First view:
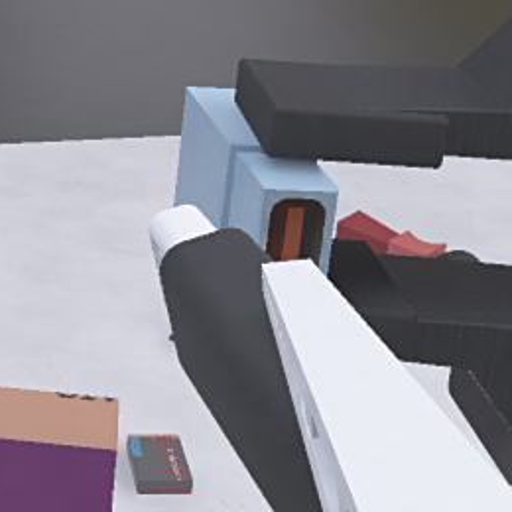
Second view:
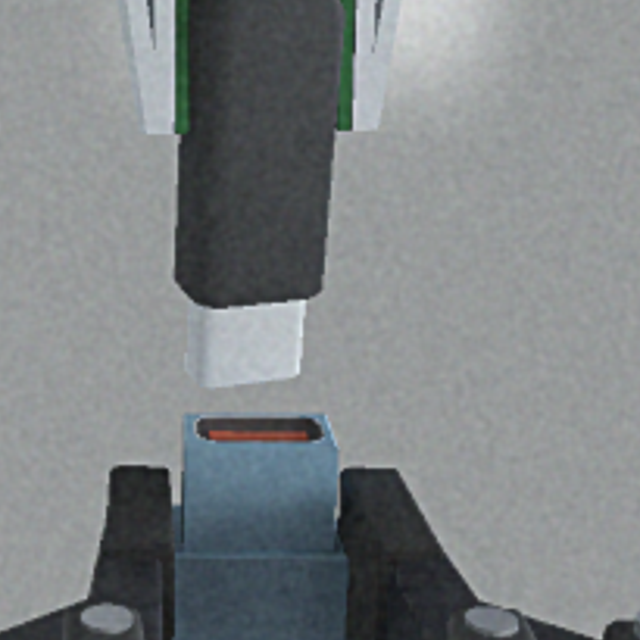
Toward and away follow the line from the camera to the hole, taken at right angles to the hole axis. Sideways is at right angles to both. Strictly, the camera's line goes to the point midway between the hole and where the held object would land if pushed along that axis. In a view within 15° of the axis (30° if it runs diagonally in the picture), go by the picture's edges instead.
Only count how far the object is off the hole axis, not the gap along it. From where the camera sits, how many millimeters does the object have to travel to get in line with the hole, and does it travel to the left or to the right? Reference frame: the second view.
2.2 mm, to the right
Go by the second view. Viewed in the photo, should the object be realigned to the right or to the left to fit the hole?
Right
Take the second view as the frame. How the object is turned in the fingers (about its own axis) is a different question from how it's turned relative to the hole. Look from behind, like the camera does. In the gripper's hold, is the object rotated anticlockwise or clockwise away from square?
It's rotated anticlockwise by 7 degrees.
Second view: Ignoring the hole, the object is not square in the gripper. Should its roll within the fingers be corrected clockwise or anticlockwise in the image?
Clockwise
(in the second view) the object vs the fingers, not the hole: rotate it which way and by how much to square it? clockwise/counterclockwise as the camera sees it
clockwise, 7°
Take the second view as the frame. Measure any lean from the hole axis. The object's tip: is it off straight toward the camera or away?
Away, by 6°.
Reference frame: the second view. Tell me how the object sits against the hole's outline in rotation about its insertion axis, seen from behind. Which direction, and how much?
Counterclockwise, 17 degrees
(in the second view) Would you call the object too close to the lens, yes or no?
No
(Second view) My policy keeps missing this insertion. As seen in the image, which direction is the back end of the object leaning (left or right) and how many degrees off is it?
Right, 2 degrees
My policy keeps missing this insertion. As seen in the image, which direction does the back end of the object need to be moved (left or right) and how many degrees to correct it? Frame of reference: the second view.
Left, 2 degrees
